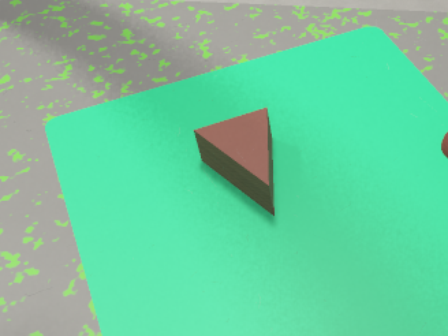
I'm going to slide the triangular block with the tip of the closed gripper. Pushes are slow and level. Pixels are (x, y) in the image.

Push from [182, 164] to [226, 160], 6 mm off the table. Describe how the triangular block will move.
It slides, and turns clockwise by about 20° (seen from above).
